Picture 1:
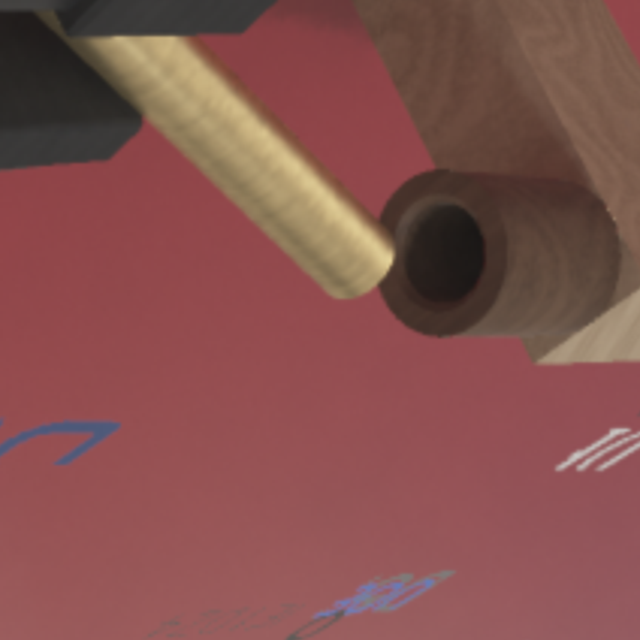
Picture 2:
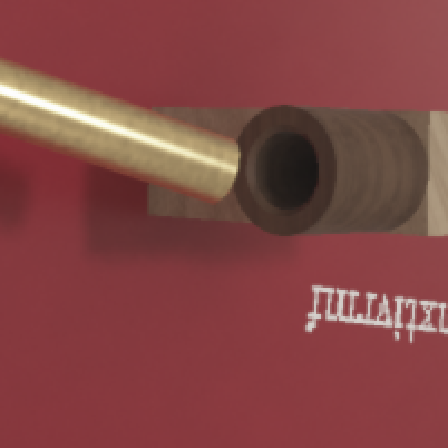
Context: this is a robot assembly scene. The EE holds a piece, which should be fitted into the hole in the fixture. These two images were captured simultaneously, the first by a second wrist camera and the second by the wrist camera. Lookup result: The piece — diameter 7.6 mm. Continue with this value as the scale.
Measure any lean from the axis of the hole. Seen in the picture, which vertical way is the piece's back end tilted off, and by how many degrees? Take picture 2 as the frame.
Up, 16.7°
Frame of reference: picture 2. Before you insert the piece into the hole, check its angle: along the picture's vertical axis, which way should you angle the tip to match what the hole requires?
Up
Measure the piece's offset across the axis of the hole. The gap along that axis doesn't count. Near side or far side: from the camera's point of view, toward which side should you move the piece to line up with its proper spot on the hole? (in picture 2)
Far side
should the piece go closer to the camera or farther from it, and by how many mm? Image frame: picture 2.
farther from the camera, 1.2 mm
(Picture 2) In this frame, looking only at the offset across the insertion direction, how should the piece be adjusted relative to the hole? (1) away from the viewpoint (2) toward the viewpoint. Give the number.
1
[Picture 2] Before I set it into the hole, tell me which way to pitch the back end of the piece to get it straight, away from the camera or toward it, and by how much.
Toward the camera by 25.0°
